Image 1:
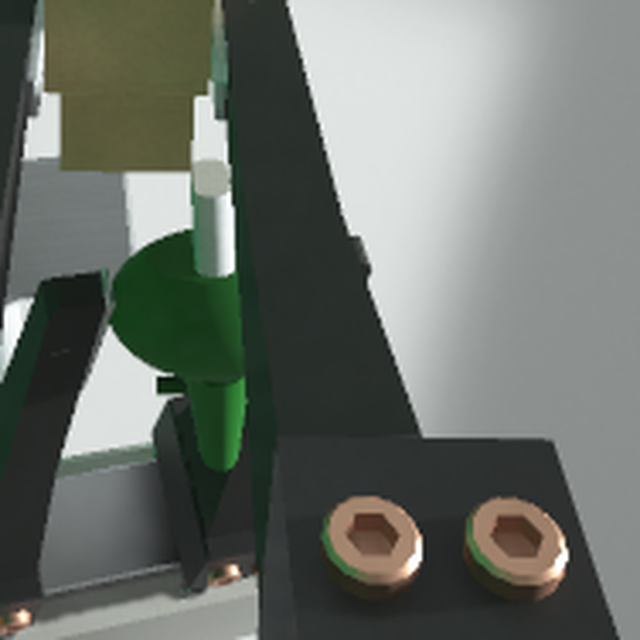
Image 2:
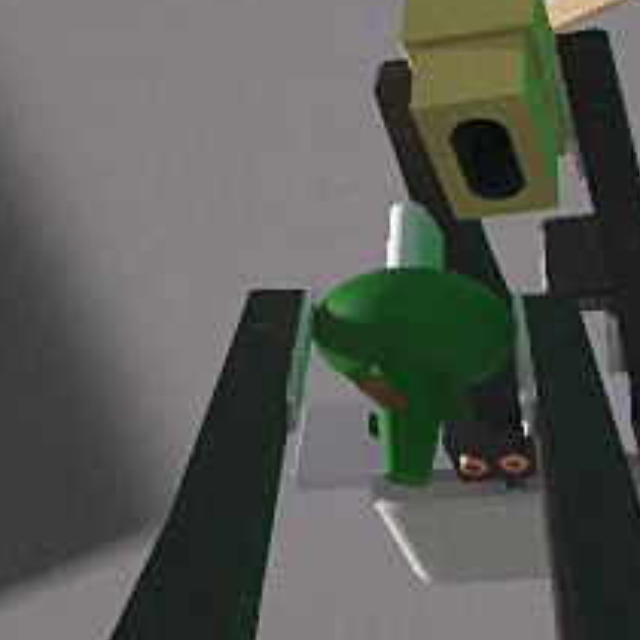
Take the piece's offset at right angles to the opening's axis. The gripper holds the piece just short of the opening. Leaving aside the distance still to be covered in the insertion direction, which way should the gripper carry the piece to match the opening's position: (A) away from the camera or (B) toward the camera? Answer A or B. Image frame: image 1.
A

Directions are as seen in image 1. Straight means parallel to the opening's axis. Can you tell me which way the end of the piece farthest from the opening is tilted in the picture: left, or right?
Right

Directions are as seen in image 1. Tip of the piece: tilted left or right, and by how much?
Left by 3.9°

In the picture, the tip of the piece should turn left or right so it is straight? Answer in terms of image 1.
right

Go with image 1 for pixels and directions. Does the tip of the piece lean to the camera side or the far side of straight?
It leans to the far side, by 13.7°.

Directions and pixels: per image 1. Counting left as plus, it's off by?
-10.5 mm

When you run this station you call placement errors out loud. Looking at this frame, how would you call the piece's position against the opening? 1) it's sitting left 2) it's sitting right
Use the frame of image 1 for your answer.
2

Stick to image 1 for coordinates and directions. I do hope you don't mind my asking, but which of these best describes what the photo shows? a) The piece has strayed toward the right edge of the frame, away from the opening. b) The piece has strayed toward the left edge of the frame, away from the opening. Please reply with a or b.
a
